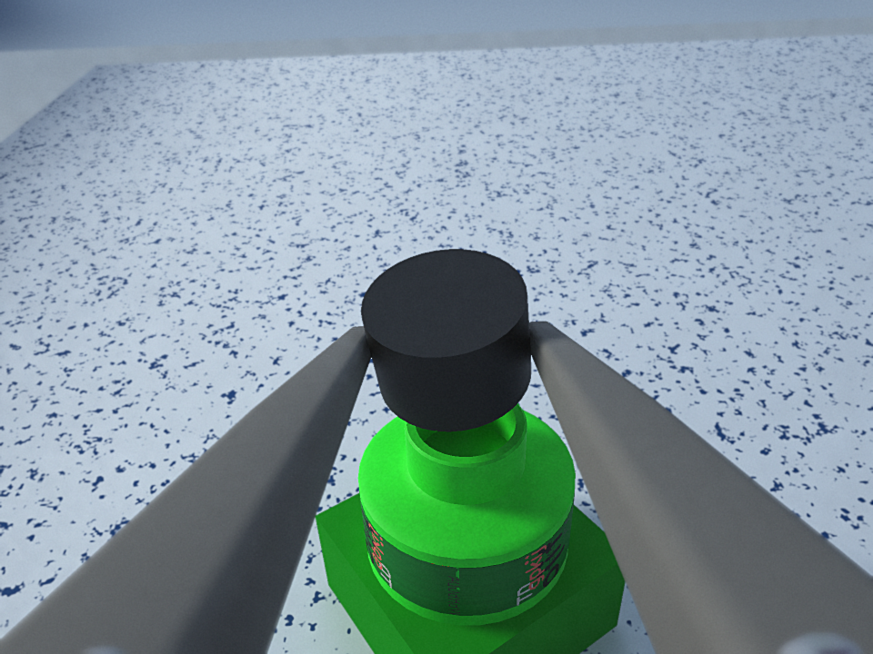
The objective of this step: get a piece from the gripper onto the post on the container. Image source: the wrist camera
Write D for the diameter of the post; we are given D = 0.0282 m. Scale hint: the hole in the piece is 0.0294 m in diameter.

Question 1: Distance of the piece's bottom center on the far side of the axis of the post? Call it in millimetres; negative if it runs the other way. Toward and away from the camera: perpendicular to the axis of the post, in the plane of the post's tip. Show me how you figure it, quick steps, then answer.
Bottom at (454, 373), post at (465, 420)
Gap along the axis ≈ 12.9 mm
Pushed straight on, it lands at (455, 416)
Its miss has a component of 4.2 px away from the camera
Scale that way ≈ 2.96 px/mm
Offset = 4.2 / 2.96 = 1.4 mm
Answer: 1.4

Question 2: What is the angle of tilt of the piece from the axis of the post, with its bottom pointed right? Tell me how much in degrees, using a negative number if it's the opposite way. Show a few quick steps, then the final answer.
Bottom at (454, 373)
20 mm back along its center line: (444, 304)
If it were straight, that would be at (453, 297)
The difference has a component of 8.8 px left
At about 4.9 px/mm, that's 8.8 / 4.9 = 1.8 mm
Its back end leans asin(1.8 / 20) = 5° that way, so its bottom points right
Answer: 5

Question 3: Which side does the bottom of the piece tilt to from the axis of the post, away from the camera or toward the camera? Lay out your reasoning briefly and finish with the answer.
If it were straight, the piece would be seen about 51° from end-on
It's seen about 45° from end-on
Its back end leans 51 - 45 = 6° toward the camera, so its bottom points away from the camera
Answer: away

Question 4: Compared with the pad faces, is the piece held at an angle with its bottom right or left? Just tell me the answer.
right

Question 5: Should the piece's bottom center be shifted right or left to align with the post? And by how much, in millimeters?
right, 2.2 mm

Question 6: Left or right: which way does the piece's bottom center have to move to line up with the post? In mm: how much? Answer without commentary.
right, 2.2 mm

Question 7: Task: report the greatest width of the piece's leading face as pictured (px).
153 px

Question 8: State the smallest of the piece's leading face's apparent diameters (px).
108 px

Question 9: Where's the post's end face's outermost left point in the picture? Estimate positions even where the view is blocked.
(406, 421)

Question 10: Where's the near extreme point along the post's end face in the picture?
(466, 463)

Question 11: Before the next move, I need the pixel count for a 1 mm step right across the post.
4.4

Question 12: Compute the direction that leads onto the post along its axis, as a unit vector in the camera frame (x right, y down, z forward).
[0.03, 0.81, 0.58]

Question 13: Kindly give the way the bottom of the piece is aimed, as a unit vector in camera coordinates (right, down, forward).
[0.12, 0.74, 0.66]
